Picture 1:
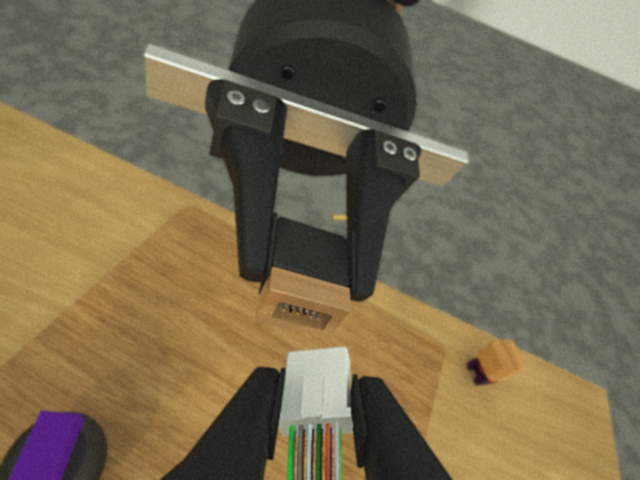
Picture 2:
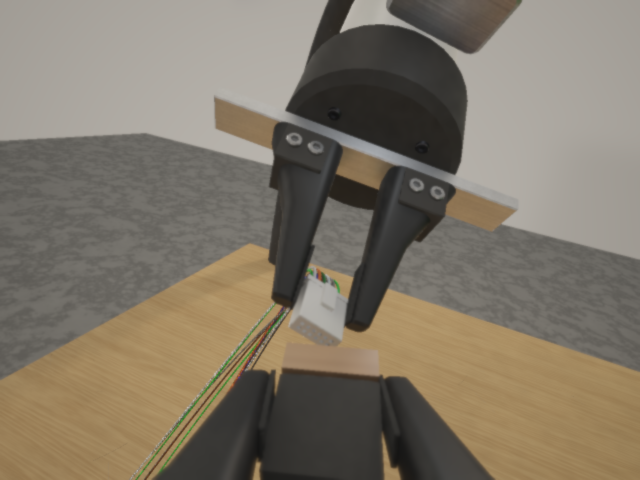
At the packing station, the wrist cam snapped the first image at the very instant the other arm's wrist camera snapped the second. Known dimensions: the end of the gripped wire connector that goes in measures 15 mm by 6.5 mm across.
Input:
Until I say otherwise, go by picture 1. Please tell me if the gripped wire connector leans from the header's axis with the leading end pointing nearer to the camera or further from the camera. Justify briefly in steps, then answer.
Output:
Leading end at [319, 356]
10 mm back along its center line: [317, 392]
If it were straight, that would be at [319, 393]
The difference has a component of 0.7 px nearer to the camera
At about 2.22 px/mm, that's 0.7 / 2.22 = 0.3 mm
Its rear end leans asin(0.3 / 10) = 2° that way, so its leading end points further from the camera
Answer: Further

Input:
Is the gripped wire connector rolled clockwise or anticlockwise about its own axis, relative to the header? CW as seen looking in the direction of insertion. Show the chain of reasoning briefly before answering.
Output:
Across its leading end, its midline runs from [290, 358] to [348, 354]
Matched to the header, that would run from [291, 348] to [346, 364]
So it's rolled about 33° anticlockwise
Answer: Anticlockwise

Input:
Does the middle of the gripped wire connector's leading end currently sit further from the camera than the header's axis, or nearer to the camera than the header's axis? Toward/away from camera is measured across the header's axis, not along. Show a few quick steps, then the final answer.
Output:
Picture 1: leading end at [319, 356], header at [302, 316]
Picture 2: leading end at [314, 334], header at [330, 364]
Let g be the gap along the axis, d the offset away from picture 1's camera, and s the offset to the right in picture 1
s ≈ 4.7 mm
In picture 1 it looks 9.8 mm out along the axis: 0.77 g + 0.63 d - 0.02 s = 9.8
In picture 2 it looks 7.7 mm out along the axis: 0.76 g - 0.61 d + 0.22 s = 7.7
Solving: g = 10.8 mm, d = 2.5 mm
Answer: Further

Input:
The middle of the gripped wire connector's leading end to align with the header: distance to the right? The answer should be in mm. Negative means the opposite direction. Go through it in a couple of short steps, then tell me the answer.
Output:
Leading end at [319, 356], header at [302, 316]
Gap along the axis ≈ 10.8 mm
Pushed straight in, it lands at [319, 322]
Its miss has a component of 17.1 px to the right
Scale that way ≈ 3.65 px/mm
Offset = 17.1 / 3.65 = 4.7 mm
Answer: -4.7

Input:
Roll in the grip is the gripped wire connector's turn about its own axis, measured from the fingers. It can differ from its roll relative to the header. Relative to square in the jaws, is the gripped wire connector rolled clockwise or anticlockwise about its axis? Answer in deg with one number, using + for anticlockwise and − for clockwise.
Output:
17

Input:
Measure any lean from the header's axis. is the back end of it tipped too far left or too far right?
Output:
left
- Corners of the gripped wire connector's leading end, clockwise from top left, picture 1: [287, 351], [346, 345], [350, 361], [293, 366]
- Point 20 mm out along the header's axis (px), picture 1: [299, 384]
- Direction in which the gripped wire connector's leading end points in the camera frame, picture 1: [0.04, -0.61, 0.79]
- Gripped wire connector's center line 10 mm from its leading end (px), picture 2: [320, 310]
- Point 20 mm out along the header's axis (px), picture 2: [335, 312]
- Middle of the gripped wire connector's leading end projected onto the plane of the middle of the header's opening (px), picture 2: [310, 364]

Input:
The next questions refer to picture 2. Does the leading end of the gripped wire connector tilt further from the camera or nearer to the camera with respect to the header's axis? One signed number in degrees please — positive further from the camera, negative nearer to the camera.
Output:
1
